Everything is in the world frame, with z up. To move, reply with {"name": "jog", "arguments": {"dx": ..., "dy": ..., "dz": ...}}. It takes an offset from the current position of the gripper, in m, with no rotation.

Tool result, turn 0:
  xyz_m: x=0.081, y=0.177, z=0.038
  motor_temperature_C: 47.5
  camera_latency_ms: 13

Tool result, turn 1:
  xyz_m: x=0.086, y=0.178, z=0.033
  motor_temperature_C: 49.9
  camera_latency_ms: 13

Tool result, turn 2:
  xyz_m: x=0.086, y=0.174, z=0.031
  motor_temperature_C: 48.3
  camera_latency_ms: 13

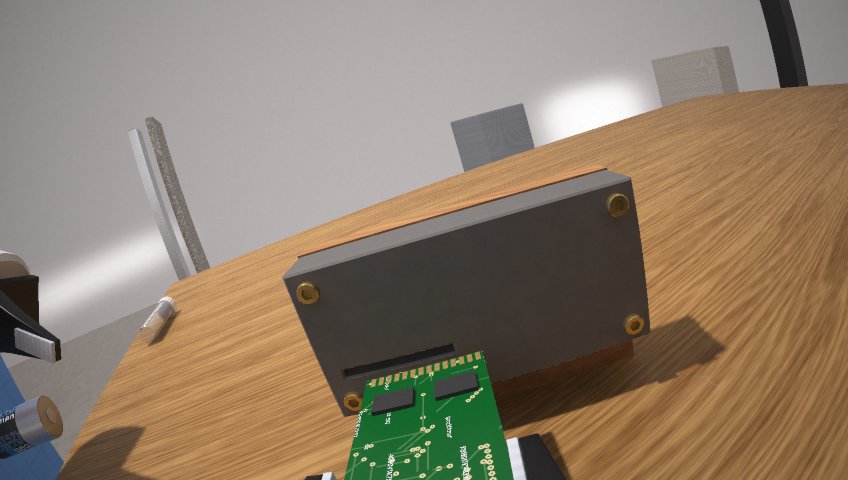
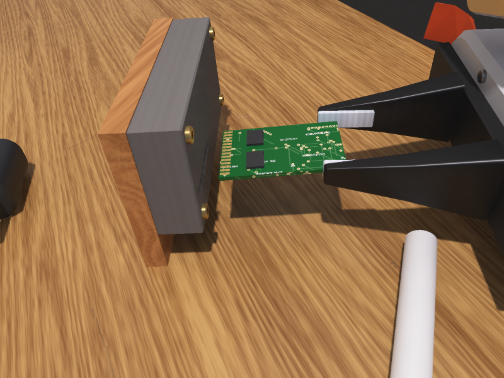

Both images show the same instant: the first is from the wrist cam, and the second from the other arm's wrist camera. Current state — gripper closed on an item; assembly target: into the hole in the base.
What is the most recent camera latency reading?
13 ms
